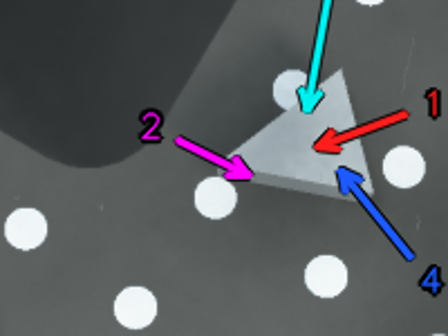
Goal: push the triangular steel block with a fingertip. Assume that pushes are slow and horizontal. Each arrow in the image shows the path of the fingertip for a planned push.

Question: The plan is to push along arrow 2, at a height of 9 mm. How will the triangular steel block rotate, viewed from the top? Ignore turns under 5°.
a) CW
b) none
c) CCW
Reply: c
